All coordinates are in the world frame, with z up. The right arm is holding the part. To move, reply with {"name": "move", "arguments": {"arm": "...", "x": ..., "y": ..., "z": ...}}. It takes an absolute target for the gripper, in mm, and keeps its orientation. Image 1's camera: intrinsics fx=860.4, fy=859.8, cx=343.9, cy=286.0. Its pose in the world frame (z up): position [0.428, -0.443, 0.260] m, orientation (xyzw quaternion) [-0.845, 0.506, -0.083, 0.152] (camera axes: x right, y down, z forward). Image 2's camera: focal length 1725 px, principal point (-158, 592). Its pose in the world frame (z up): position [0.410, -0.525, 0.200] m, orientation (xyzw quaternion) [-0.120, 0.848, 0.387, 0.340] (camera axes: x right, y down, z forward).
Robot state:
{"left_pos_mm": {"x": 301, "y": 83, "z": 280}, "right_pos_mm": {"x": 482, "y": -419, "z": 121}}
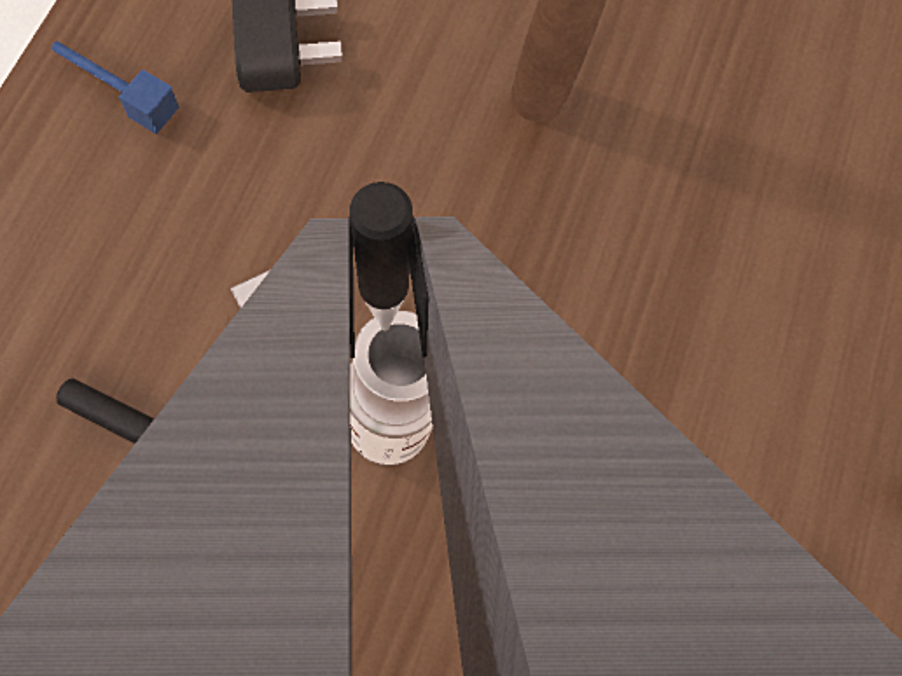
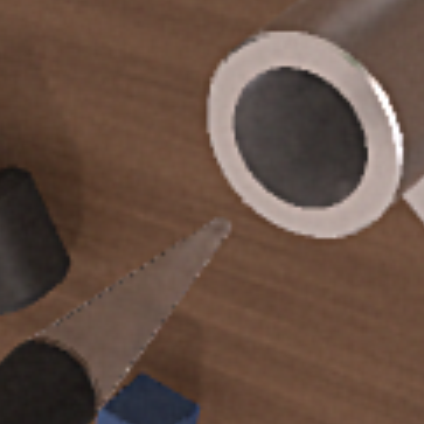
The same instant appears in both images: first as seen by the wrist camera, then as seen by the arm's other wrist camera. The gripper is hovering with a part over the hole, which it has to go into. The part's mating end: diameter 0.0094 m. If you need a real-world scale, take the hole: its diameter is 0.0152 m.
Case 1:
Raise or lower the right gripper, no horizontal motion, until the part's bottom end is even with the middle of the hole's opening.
{"name": "move", "arguments": {"arm": "right", "x": 482, "y": -419, "z": 111}}
